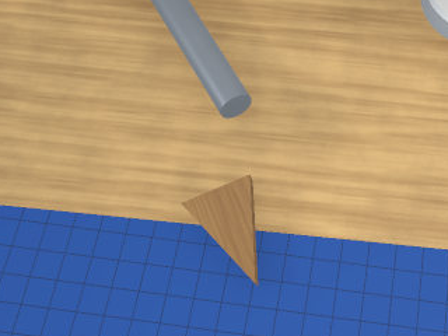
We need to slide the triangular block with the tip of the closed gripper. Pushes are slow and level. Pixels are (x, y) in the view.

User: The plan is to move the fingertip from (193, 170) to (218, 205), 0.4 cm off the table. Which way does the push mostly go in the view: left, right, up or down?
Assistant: down

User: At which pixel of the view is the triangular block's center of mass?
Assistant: (230, 221)

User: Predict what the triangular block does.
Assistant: It slides along with almost no turn.
